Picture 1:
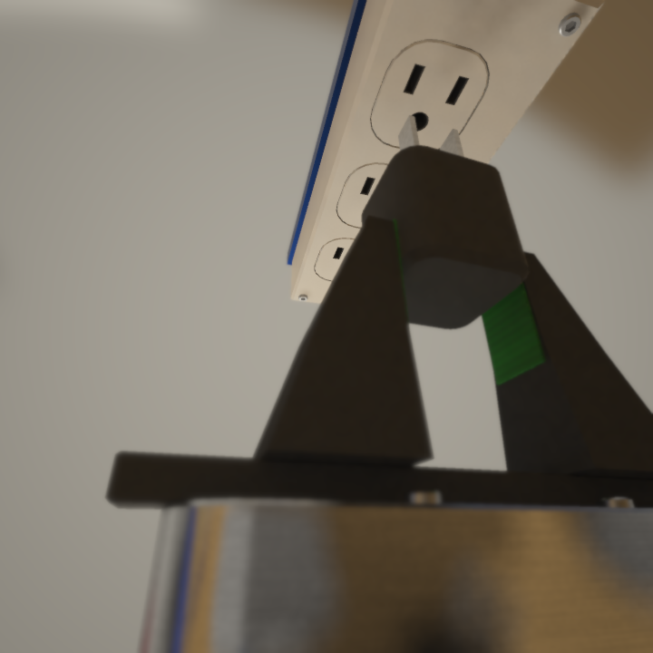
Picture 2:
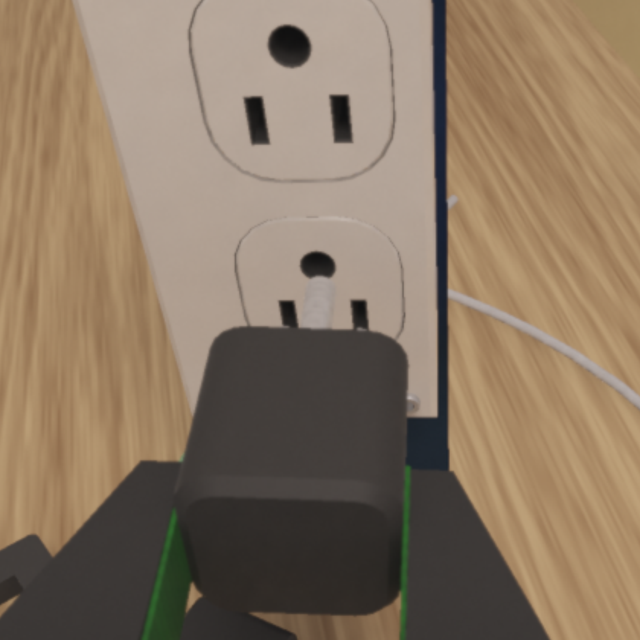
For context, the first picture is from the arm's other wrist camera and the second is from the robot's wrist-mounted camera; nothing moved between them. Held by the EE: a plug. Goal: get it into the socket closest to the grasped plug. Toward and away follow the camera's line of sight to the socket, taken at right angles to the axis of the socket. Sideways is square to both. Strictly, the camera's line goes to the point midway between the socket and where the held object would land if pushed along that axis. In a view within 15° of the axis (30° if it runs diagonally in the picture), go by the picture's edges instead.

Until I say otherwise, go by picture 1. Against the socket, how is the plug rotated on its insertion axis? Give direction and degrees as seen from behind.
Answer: Clockwise 4°
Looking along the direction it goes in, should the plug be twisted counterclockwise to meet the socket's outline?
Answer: Yes.
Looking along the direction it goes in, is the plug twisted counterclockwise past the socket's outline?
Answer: No.
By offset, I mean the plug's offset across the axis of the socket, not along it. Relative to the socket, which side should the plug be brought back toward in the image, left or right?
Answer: Right
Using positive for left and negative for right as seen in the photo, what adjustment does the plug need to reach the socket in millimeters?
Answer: -4.6 mm
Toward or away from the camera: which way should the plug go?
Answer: Toward the camera
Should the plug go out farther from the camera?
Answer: No
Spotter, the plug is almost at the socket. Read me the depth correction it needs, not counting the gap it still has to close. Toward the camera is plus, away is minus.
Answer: +3.3 mm
